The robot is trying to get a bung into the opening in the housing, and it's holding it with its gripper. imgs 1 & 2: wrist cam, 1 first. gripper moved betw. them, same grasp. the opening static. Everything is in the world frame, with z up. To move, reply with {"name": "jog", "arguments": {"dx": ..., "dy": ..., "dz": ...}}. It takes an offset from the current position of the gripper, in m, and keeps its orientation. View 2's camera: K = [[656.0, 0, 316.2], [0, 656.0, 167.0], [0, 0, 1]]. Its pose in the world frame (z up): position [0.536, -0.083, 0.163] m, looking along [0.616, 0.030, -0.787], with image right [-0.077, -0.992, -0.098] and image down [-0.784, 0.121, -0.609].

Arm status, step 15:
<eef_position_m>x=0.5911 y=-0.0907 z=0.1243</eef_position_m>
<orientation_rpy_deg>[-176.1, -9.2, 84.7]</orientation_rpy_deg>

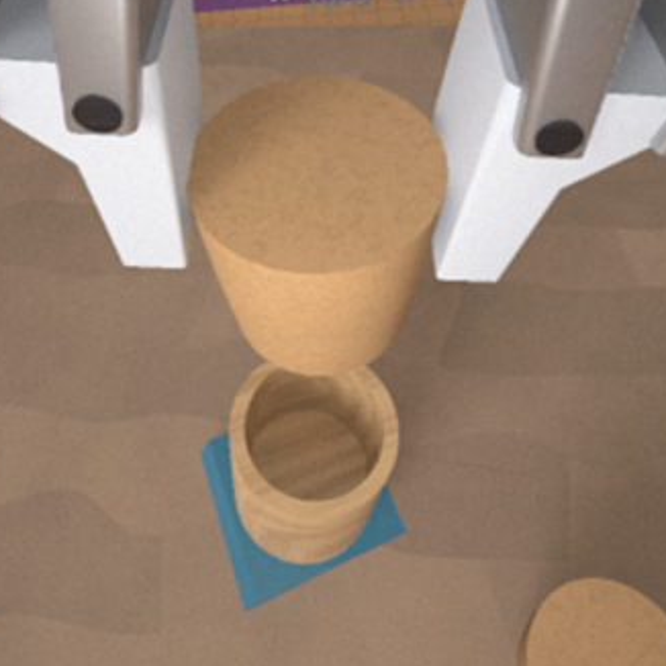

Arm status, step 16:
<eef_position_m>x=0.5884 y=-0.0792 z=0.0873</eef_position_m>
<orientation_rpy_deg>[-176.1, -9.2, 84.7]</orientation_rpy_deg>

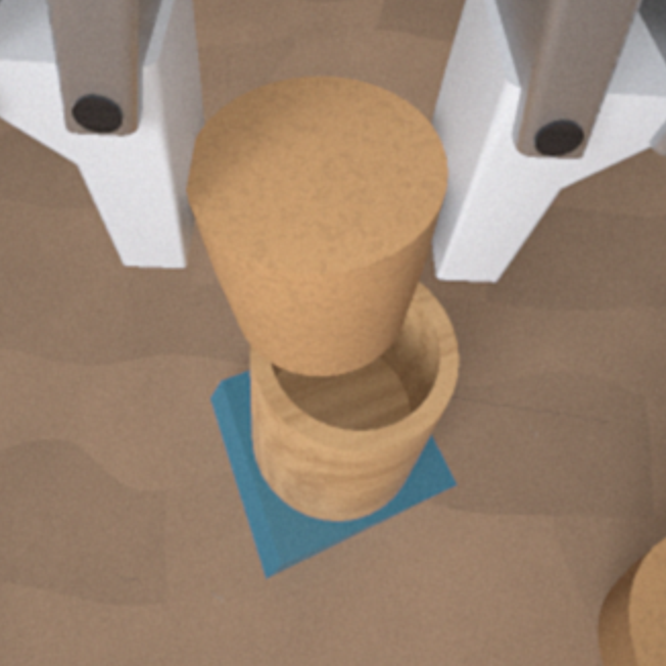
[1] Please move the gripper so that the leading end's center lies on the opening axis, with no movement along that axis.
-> {"name": "jog", "arguments": {"dx": -0.0001, "dy": -0.0074, "dz": -0.0012}}
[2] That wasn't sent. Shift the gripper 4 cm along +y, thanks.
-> {"name": "jog", "arguments": {"dx": 0.0000, "dy": 0.0400, "dz": 0.0000}}
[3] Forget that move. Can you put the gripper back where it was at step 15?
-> {"name": "jog", "arguments": {"dx": 0.0027, "dy": -0.0115, "dz": 0.0370}}
